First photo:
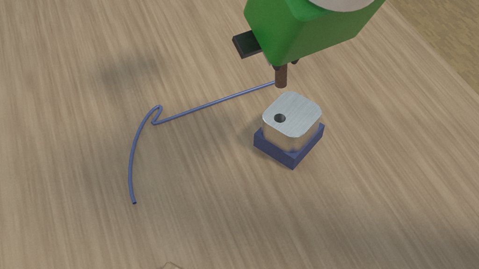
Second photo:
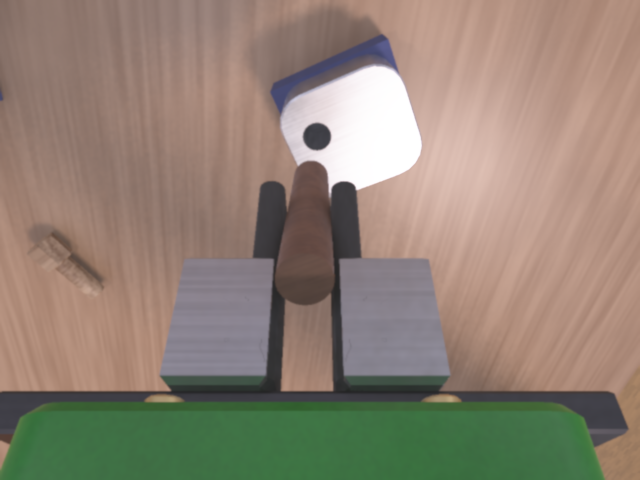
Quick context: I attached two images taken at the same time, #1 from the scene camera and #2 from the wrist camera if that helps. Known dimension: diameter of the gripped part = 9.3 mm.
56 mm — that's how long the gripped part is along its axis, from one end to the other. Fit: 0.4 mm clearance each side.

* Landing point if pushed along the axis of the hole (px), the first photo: [277, 117]
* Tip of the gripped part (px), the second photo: [311, 177]
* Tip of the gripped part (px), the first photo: [280, 84]
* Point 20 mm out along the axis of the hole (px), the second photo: [317, 156]
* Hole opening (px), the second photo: [317, 136]
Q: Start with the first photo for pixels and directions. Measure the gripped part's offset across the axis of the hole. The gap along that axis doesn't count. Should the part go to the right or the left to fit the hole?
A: It should go to the right.
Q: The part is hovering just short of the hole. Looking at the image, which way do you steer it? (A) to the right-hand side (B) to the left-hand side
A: A
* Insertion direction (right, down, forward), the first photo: [-0.01, 0.62, 0.79]
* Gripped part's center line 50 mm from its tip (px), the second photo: [305, 261]
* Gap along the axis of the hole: 40 mm
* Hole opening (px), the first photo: [279, 118]
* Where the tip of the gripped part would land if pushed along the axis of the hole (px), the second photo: [312, 132]
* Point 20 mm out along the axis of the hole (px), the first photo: [281, 102]
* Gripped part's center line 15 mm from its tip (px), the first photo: [281, 69]
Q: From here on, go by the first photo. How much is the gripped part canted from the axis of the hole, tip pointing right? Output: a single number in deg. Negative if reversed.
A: +4
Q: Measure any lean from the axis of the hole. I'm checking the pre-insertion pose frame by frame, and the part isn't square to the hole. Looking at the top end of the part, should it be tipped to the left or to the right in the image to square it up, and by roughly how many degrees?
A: To the right, about 4°
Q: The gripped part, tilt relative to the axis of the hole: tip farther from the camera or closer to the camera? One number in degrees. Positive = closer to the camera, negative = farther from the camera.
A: +5
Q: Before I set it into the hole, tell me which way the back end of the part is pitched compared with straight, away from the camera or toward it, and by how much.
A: Away from the camera by 5°
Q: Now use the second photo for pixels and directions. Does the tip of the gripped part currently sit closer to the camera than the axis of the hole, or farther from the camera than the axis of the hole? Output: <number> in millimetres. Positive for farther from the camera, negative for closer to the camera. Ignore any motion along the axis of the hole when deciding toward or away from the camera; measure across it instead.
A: -1
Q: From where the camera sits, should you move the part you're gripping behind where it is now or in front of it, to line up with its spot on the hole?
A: Behind
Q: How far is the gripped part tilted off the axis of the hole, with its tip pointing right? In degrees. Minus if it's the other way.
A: +1
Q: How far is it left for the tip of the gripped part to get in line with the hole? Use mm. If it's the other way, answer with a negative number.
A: -2
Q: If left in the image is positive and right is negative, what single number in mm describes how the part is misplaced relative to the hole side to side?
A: +2 mm
